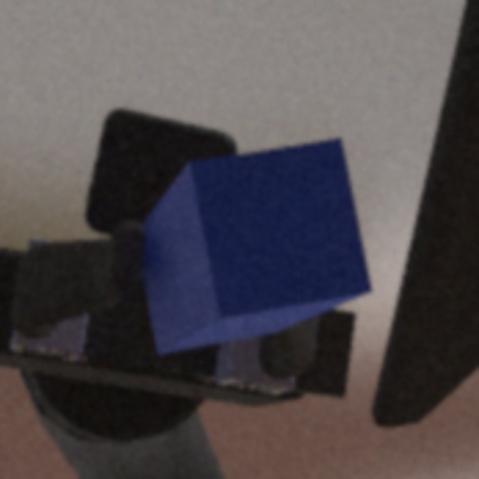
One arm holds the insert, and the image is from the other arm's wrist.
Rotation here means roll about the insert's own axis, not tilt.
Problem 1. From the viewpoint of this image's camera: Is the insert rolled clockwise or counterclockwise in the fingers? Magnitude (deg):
counterclockwise, 20°
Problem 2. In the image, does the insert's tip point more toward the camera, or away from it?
toward
